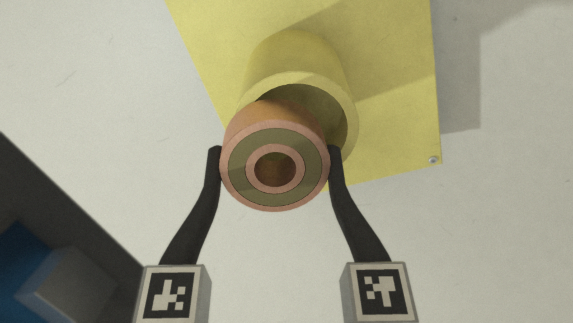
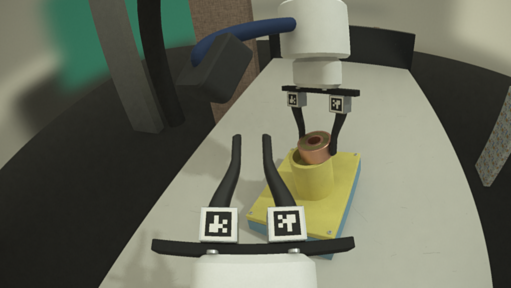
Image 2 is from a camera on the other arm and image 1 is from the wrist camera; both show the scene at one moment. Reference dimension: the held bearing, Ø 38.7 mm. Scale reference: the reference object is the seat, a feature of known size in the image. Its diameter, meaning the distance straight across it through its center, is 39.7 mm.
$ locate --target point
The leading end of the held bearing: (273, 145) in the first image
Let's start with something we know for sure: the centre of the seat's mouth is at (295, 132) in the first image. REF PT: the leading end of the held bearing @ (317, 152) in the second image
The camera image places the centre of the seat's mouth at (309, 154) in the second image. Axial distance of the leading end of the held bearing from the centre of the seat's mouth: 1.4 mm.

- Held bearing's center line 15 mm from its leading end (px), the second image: (314, 141)
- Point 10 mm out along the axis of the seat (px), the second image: (307, 147)
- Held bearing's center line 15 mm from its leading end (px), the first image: (275, 166)
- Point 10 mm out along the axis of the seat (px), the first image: (296, 146)

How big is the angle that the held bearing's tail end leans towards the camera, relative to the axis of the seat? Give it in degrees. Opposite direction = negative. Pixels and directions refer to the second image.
-1
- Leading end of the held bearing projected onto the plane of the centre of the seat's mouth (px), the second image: (317, 153)
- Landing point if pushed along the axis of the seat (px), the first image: (273, 143)

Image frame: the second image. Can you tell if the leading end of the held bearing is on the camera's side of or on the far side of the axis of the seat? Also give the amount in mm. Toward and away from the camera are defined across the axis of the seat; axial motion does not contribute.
Camera's side, 2.1 mm

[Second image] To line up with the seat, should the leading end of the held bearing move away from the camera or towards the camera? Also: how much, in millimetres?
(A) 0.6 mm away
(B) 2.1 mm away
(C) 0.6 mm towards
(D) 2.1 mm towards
B

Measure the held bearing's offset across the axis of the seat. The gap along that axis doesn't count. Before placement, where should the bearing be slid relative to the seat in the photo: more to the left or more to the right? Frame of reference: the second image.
It should be slid more to the left.

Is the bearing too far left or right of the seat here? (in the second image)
right
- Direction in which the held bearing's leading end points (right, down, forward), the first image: [-0.04, -0.54, 0.84]
